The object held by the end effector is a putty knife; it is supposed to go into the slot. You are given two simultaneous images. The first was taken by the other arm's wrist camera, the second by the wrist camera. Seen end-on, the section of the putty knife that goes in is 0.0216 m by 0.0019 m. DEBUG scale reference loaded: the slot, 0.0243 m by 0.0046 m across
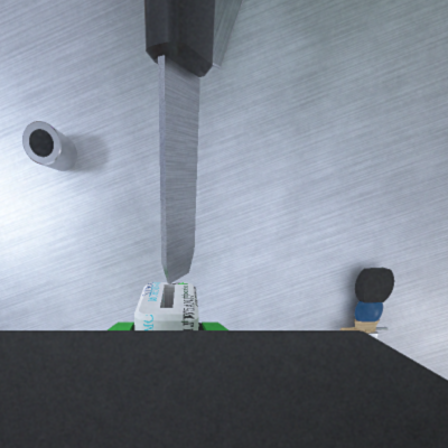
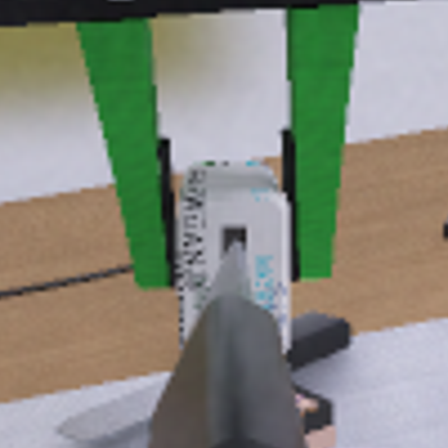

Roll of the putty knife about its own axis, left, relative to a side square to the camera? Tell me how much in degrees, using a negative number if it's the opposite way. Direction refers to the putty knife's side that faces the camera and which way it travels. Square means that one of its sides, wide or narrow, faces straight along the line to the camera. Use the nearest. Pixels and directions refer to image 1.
+28
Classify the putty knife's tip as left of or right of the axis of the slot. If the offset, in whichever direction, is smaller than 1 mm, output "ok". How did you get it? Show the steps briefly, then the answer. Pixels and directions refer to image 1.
Tip at (179, 277), slot at (168, 295)
Gap along the axis ≈ 7.8 mm
Pushed straight in, it lands at (178, 297)
Its miss has a component of 10.6 px right
Scale that way ≈ 2.59 px/mm
Offset = 10.6 / 2.59 = 4.1 mm
Answer: Right
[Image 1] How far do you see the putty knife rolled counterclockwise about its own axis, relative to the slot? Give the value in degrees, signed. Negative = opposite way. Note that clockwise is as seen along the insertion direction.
-27
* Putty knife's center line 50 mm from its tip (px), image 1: (180, 116)
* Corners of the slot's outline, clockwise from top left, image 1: (164, 284), (175, 284), (173, 308), (159, 307)
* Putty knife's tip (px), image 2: (213, 284)
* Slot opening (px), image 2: (234, 287)
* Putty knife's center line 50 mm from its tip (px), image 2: (214, 351)
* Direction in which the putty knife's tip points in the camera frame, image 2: [-0.01, -0.34, 0.94]
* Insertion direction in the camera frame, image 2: [-0.01, -0.34, 0.94]
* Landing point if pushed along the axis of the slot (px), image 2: (213, 276)
